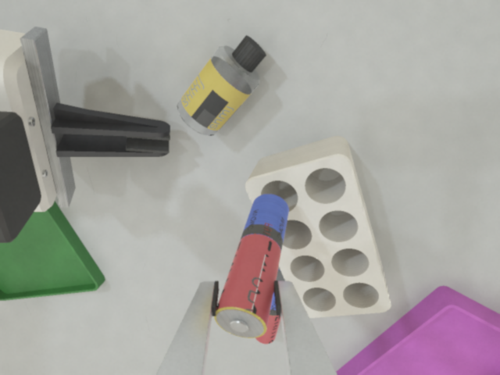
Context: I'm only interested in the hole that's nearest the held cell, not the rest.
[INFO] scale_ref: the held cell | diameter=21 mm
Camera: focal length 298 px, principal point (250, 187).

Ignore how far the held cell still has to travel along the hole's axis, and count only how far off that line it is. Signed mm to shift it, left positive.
-3 mm
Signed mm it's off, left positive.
3 mm
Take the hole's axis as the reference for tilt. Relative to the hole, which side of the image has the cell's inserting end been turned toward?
Left
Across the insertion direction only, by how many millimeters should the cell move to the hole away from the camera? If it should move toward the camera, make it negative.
-2 mm
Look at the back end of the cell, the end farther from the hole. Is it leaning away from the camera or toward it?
Away
